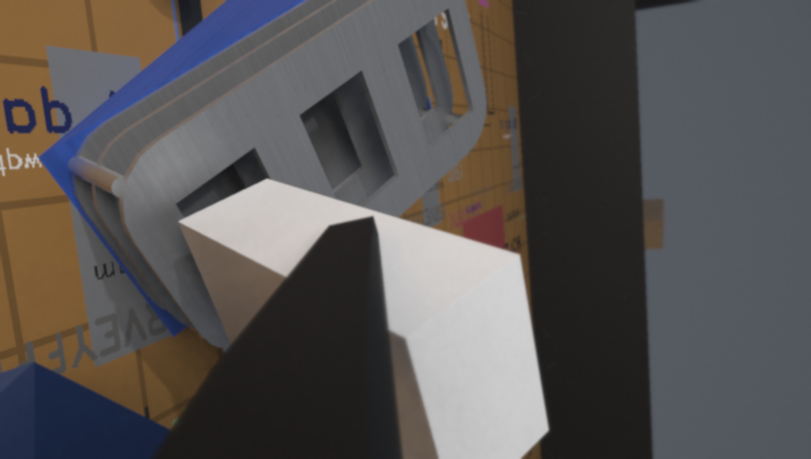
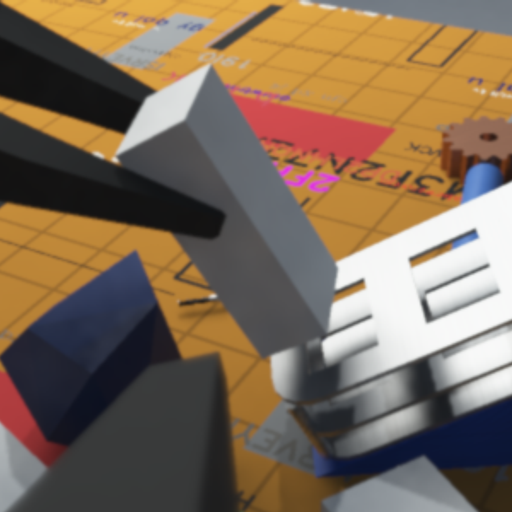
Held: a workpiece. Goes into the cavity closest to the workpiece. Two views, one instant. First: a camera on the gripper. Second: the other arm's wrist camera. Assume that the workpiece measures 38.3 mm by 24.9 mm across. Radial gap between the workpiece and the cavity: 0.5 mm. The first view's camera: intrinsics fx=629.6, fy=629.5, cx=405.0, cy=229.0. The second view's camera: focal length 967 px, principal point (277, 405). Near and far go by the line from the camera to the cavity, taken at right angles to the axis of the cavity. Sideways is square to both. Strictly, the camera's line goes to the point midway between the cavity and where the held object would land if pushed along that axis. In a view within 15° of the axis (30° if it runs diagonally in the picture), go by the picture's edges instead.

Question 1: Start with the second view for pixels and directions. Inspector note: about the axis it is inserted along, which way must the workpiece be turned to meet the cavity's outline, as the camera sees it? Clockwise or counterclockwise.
counterclockwise
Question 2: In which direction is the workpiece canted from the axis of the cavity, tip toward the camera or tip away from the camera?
toward
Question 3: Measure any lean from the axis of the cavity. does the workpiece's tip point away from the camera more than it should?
no
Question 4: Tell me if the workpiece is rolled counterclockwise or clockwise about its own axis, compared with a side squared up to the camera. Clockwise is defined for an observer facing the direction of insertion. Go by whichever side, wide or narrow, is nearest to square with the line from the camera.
clockwise
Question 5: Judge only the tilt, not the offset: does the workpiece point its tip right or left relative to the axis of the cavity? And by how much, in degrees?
right, 2°
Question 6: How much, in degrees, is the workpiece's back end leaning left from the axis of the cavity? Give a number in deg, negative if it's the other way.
+2
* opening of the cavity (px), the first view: (248, 232)
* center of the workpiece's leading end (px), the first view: (250, 265)
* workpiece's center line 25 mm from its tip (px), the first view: (300, 291)
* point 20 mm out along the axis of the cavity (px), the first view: (292, 251)
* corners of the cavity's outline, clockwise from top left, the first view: (175, 204), (254, 147), (308, 254), (243, 311)
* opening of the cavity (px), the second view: (337, 324)
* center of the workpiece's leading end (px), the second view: (301, 312)
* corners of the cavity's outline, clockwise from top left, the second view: (300, 305), (364, 276), (379, 345), (308, 374)
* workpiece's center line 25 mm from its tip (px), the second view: (264, 256)
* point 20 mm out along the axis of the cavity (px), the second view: (312, 282)
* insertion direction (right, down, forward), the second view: [0.46, 0.64, 0.62]
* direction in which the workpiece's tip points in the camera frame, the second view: [0.51, 0.68, 0.52]
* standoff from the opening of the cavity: 11.3 mm
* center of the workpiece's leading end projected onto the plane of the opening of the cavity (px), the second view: (316, 335)
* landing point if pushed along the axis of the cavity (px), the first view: (226, 253)
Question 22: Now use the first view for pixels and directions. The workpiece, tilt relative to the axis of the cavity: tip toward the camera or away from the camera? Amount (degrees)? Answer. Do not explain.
away, 7°
